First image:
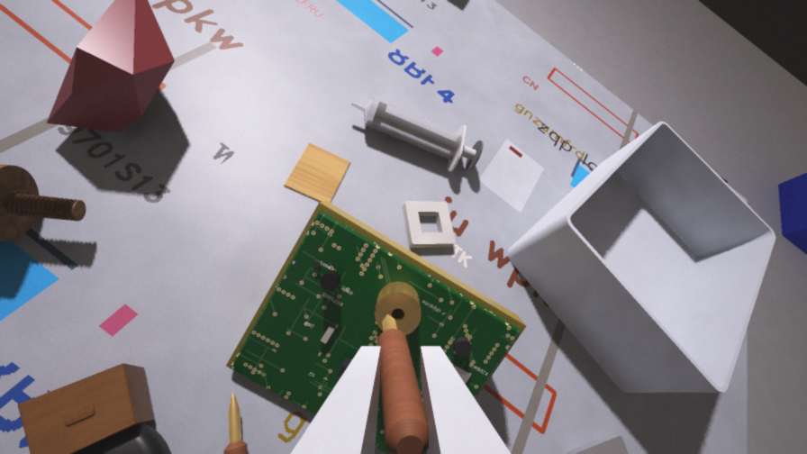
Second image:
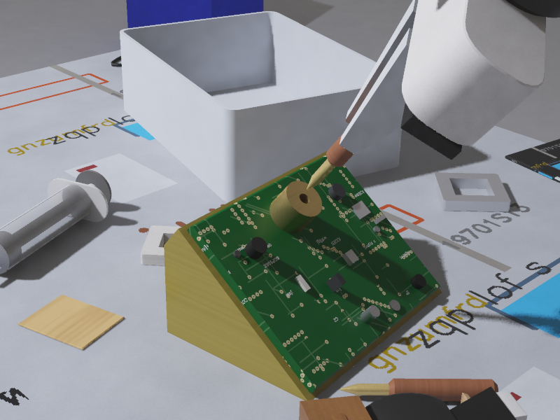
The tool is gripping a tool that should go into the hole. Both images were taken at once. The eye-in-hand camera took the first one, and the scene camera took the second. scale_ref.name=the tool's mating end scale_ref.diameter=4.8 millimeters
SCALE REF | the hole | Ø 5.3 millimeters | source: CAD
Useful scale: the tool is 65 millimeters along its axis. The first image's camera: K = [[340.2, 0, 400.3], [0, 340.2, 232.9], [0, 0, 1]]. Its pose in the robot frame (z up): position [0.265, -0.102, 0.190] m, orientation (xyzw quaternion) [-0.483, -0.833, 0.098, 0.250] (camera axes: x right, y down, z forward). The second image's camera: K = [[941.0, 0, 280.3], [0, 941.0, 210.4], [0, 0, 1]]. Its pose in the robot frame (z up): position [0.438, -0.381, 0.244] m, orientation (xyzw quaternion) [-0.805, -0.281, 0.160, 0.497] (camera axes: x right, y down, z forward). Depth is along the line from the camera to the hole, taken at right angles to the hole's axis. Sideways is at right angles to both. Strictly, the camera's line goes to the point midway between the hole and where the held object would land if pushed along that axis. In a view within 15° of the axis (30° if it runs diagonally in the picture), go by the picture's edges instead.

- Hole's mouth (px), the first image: [397, 314]
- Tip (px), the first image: [387, 315]
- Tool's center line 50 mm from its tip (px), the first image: [401, 398]
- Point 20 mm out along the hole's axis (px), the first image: [397, 337]
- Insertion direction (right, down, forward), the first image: [0.00, -0.15, 0.99]
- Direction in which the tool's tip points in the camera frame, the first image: [-0.10, -0.15, 0.98]
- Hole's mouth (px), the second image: [304, 198]
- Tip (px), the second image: [307, 189]
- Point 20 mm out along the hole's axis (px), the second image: [328, 174]
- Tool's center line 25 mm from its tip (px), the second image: [339, 153]
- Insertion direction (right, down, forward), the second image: [-0.51, 0.52, 0.69]
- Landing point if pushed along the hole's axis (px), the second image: [296, 200]
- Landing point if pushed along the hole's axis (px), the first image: [388, 306]
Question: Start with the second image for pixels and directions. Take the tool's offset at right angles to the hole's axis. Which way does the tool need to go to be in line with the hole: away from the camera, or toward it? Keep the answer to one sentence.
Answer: It needs to go away from the camera.
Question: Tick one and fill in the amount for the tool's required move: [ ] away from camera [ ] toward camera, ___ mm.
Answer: Away from camera, 5 mm
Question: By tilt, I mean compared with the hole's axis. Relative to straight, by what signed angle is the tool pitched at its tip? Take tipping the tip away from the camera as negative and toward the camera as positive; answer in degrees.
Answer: +5°
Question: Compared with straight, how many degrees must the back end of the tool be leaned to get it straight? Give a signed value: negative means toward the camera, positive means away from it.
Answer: -5°
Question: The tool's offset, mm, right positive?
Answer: -2 mm
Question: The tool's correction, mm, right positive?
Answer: 2 mm
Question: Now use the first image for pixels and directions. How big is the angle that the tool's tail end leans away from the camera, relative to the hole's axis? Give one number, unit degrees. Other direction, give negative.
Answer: 0
